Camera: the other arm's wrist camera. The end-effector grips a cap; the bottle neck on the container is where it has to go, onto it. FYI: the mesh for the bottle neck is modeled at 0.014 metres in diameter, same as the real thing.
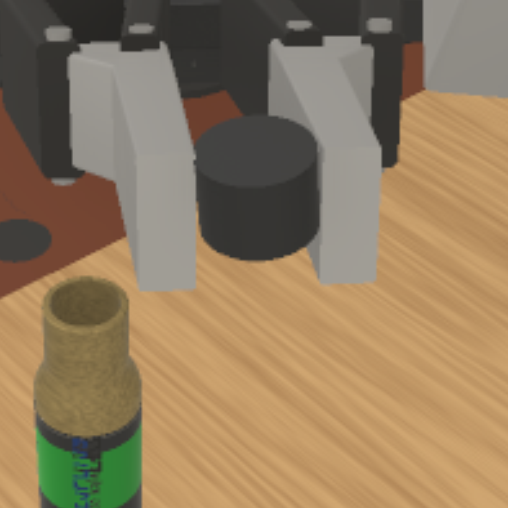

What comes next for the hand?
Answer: Swing the cap's rear end 6 degrees right, pivoting on its leading end. Shift the cap 27.1 mm left and 1.0 mm away from the camera. Then push it straight on.
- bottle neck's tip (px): [85, 302]
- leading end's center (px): [259, 224]
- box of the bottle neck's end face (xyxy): [42, 275, 128, 332]
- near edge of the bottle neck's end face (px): [82, 332]
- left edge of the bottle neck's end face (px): [41, 302]
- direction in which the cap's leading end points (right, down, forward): [0.08, 0.79, 0.60]
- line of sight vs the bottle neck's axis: 49 degrees
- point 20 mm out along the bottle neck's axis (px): [82, 203]
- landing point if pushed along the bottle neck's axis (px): [254, 309]
